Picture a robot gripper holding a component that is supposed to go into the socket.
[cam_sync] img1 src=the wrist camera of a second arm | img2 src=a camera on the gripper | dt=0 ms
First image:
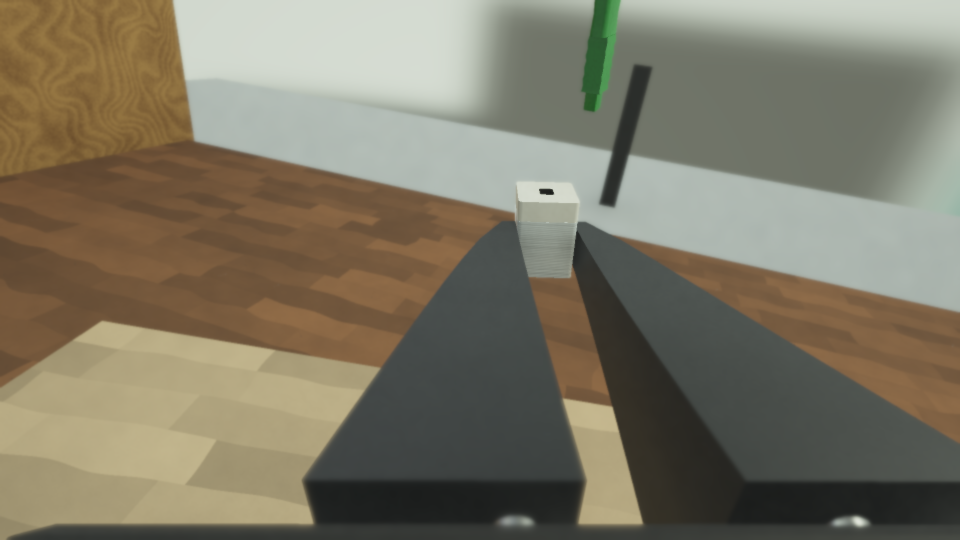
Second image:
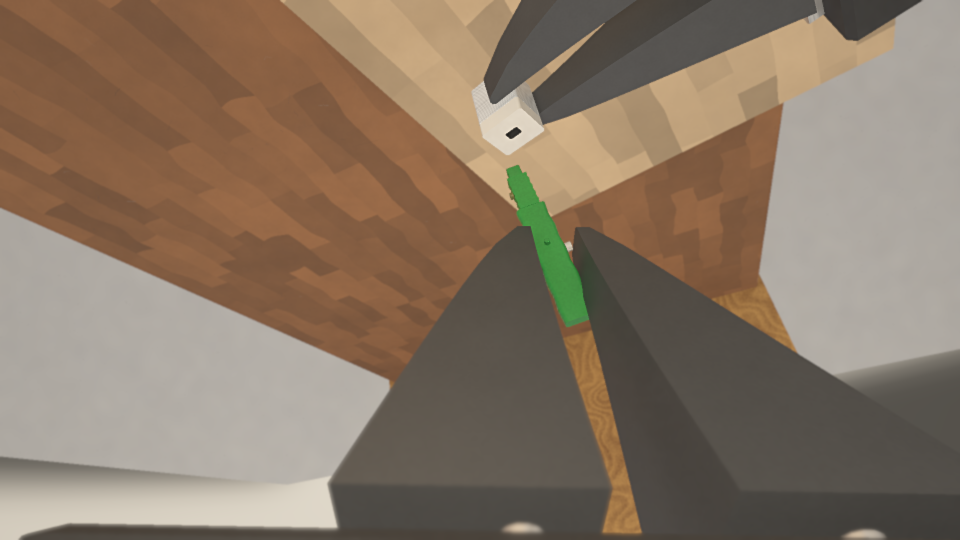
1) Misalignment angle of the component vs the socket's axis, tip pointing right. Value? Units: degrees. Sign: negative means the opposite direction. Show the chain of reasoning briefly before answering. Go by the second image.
Tip at (512, 169)
50 mm back along its center line: (567, 290)
If it were straight, that would be at (550, 300)
The difference has a component of 19.9 px right
At about 3.47 px/mm, that's 19.9 / 3.47 = 5.7 mm
Its tail end leans asin(5.7 / 50) = 7° that way, so its tip points left
Final answer: -7

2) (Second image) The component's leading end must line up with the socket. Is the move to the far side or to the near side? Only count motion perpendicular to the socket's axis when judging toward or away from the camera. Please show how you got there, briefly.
The second image: tip at (512, 169), socket at (513, 133)
The first image: tip at (591, 109), socket at (546, 191)
Let g be the gap along the axis, d the offset away from the second image's camera, and s the offset to the right in the second image
s ≈ -3.9 mm
In the second image it looks 11.4 mm out along the axis: 0.75 g + 0.67 d + 0.01 s = 11.4
In the first image it looks 10.2 mm across the axis (right is positive): -0.95 d - 0.31 s = 10.2
Solving: g = 23.7 mm, d = -9.5 mm
Final answer: Far side

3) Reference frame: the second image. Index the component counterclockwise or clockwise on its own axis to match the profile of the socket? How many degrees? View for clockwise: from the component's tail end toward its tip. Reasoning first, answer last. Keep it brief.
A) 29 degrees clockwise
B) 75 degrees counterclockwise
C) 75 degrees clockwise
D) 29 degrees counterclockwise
Across its tip, its midline runs from (506, 172) to (519, 167)
Matched to the socket, that would run from (507, 174) to (518, 165)
So it's rolled about 29° clockwise
Final answer: D

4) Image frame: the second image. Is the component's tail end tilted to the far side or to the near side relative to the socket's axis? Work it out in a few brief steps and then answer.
Tip at (512, 169)
50 mm back along its center line: (567, 290)
If it were straight, that would be at (550, 300)
The difference has a component of 3.5 px to the near side
At about 1.27 px/mm, that's 3.5 / 1.27 = 2.8 mm
Its tail end leans asin(2.8 / 50) = 3° that way, so its tip points to the far side
Final answer: Near side

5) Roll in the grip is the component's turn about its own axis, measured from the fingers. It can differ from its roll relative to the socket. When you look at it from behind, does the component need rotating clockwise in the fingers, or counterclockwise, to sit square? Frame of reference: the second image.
clockwise

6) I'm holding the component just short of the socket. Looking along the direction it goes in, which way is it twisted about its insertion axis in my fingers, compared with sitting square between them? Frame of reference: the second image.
Counterclockwise

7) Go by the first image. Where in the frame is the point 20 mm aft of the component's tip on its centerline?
(604, 26)

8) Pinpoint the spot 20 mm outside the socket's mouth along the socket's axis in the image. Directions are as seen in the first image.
(552, 122)

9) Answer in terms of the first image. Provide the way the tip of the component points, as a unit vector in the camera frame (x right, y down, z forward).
[-0.01, 0.81, 0.58]

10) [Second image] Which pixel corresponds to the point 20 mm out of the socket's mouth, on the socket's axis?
(525, 173)

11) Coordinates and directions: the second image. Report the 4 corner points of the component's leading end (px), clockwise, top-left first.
(505, 168), (518, 164), (519, 170), (507, 175)

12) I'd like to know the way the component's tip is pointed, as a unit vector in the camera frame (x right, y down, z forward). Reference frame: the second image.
[-0.28, -0.81, 0.52]

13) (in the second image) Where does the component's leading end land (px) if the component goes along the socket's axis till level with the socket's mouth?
(498, 119)

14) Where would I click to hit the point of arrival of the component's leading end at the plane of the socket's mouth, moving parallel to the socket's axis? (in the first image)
(581, 192)
